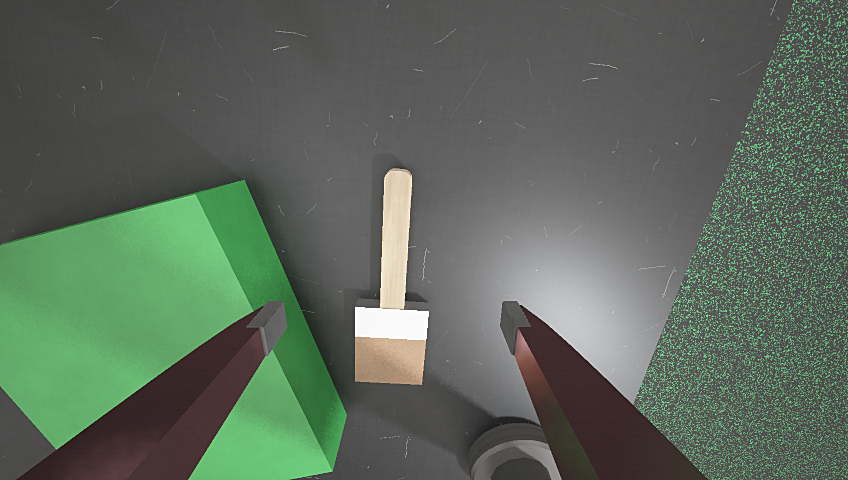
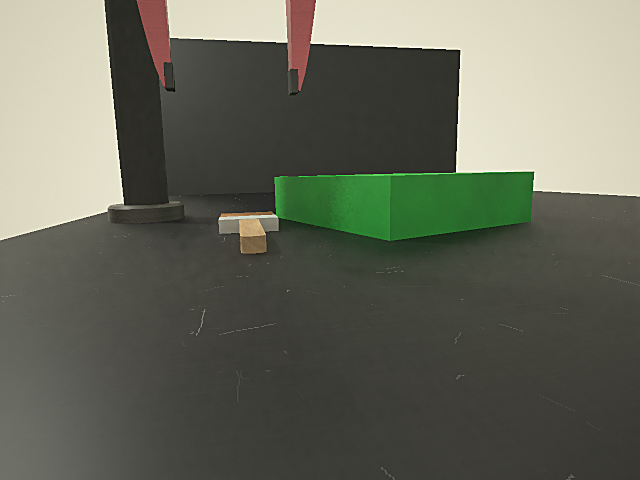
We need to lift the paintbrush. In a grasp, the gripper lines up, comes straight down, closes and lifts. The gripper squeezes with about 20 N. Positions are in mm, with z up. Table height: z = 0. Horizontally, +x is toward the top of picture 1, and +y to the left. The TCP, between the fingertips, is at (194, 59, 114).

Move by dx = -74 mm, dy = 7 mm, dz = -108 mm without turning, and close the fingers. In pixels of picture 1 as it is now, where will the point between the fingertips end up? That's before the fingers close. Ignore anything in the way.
(398, 318)

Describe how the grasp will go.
It's held firmly, and lifts cleanly.

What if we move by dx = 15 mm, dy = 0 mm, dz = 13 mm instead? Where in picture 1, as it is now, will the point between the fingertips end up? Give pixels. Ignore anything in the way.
(388, 296)

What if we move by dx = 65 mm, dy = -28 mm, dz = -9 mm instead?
(471, 136)

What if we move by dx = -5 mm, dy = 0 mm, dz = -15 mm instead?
(396, 305)

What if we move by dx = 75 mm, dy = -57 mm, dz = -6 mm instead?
(562, 106)
